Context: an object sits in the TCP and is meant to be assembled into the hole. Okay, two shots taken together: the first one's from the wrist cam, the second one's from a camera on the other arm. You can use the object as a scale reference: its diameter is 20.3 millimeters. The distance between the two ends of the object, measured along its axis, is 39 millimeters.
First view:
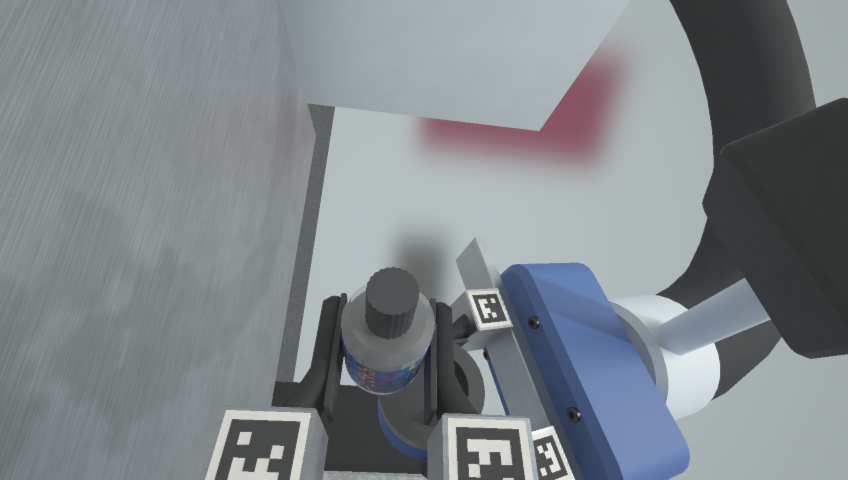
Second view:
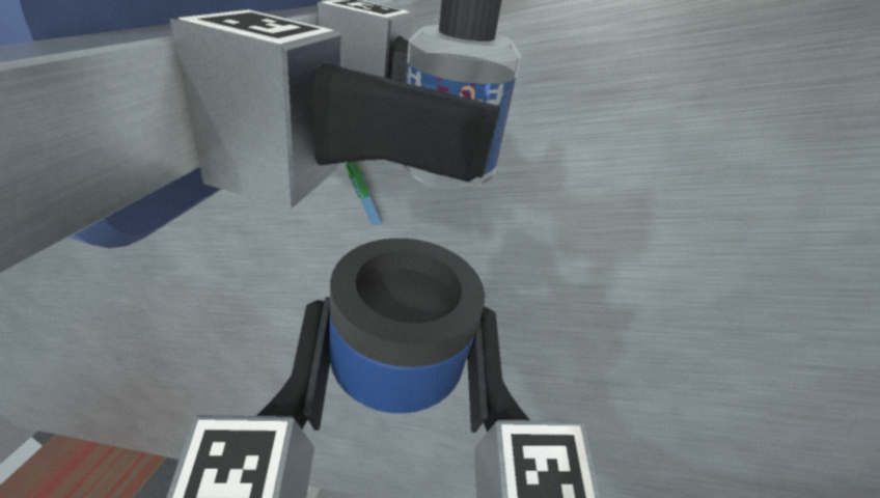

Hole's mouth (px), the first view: (432, 386)
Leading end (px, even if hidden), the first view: (383, 357)
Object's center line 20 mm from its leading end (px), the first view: (387, 328)
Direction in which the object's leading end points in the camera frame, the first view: [-0.13, 0.57, 0.81]
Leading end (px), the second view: (447, 171)
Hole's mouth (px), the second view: (409, 283)
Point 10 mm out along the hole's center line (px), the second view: (415, 246)
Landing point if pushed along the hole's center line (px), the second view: (433, 245)
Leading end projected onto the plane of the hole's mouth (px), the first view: (381, 381)
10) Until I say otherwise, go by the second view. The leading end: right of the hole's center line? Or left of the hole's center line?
Right
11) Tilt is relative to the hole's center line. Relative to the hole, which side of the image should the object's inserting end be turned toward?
Left
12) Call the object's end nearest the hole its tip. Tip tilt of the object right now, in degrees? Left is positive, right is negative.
-3°
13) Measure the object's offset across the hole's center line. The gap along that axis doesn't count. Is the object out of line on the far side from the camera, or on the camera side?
On the far side from the camera, 15.4 mm.
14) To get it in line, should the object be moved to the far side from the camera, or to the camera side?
To the camera side, 15.4 mm.
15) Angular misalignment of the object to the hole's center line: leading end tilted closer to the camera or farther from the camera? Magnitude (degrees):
1° farther
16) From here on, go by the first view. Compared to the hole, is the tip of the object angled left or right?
Left.
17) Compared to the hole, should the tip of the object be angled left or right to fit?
Right.
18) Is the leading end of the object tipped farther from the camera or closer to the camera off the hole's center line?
Farther
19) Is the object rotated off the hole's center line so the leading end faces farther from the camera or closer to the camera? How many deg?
2° farther
